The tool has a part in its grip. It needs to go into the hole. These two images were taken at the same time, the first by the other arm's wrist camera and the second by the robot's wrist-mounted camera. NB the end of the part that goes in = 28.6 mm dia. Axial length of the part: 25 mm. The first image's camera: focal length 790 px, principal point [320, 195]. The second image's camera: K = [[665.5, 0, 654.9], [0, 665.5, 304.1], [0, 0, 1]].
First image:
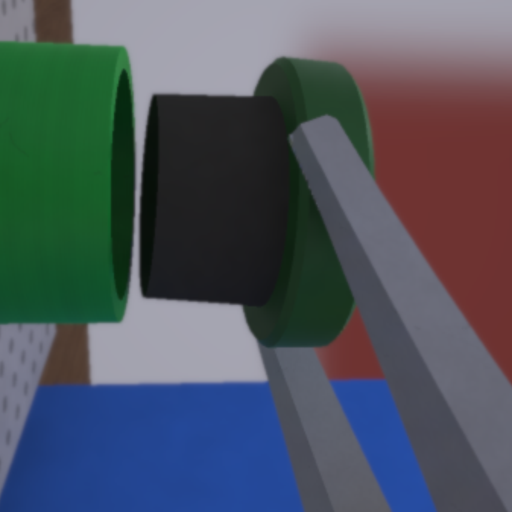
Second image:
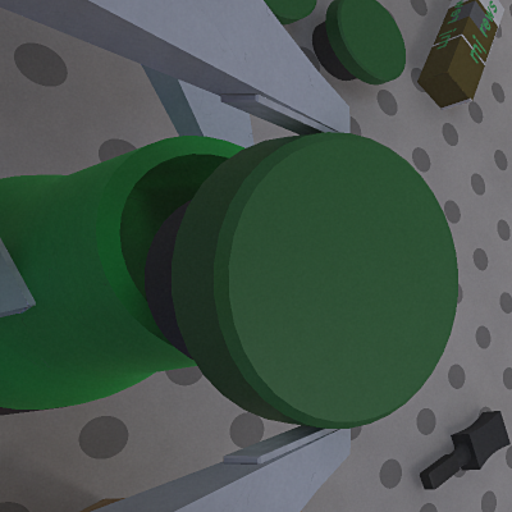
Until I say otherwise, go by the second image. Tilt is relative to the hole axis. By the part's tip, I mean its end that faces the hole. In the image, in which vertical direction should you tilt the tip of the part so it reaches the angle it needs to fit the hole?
Down

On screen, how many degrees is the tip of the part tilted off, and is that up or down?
9°, up

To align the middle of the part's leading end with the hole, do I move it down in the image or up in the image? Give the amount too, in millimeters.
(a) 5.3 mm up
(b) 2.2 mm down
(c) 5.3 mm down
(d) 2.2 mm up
a

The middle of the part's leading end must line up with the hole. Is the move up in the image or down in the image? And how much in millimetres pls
5.3 mm up
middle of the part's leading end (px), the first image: [147, 195]
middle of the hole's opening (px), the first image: [124, 184]
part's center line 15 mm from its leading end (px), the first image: [257, 200]
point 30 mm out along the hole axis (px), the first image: [356, 188]
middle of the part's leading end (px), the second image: [242, 280]
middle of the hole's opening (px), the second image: [227, 248]
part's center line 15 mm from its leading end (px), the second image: [312, 281]
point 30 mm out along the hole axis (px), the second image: [371, 211]
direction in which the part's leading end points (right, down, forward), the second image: [-0.92, -0.02, 0.40]
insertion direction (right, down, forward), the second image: [-0.91, 0.13, 0.40]
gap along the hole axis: 2.6 mm
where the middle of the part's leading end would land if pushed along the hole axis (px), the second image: [231, 282]
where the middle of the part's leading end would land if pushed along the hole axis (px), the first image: [127, 195]

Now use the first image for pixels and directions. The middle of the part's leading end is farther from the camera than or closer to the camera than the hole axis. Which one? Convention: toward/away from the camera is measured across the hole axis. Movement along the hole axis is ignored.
farther

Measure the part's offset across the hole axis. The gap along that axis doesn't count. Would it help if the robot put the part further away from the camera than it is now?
No
